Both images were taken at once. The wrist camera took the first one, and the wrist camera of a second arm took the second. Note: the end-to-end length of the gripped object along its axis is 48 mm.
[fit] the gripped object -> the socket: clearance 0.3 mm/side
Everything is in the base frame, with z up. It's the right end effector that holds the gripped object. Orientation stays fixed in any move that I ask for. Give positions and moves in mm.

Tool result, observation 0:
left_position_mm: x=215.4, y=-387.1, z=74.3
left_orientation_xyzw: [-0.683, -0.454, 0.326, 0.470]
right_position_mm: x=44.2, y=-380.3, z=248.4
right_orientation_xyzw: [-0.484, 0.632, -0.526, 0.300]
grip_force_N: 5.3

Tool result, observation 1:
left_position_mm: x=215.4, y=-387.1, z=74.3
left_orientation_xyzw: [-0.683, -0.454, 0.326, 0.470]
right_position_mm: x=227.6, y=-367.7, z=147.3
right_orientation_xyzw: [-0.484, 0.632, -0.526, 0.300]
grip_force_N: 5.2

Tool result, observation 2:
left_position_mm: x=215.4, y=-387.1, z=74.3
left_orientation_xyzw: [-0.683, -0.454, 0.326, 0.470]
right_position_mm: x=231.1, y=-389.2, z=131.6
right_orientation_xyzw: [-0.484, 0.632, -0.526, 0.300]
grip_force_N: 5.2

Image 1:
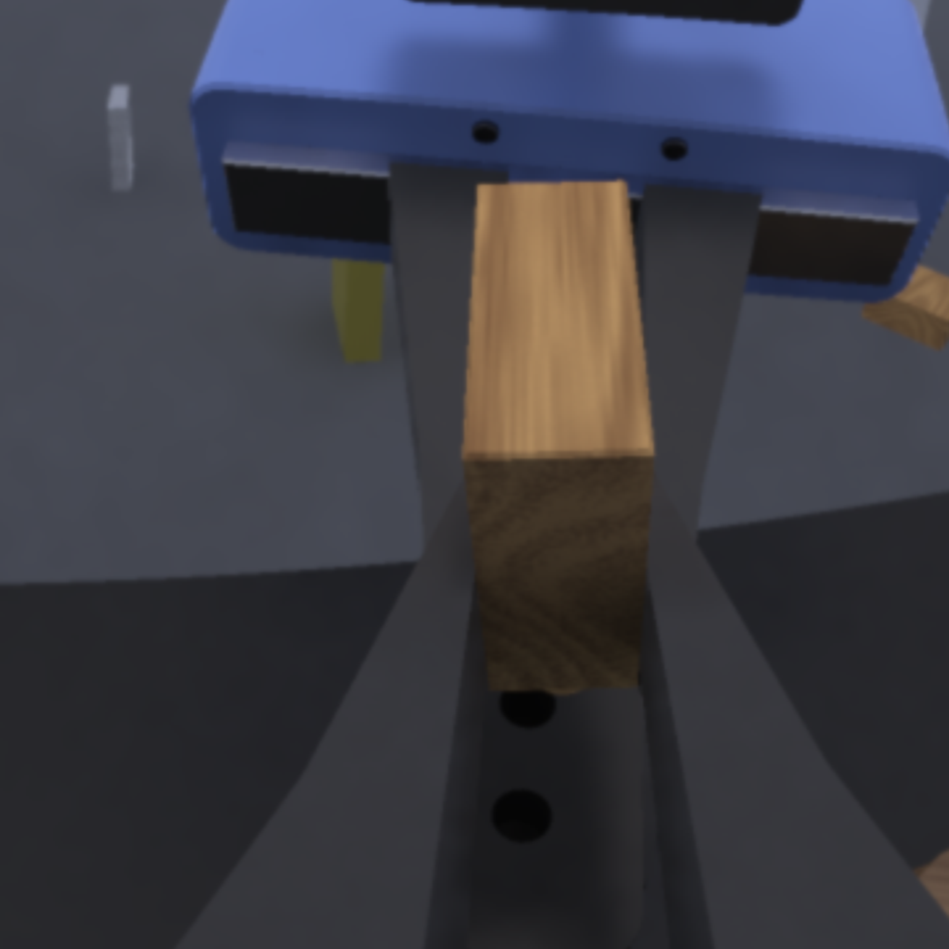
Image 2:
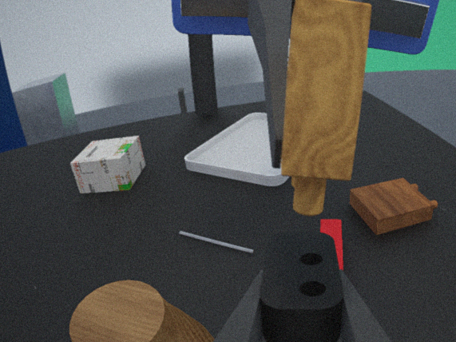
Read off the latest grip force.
5.2 N

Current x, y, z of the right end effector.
x=231.1, y=-389.2, z=131.6
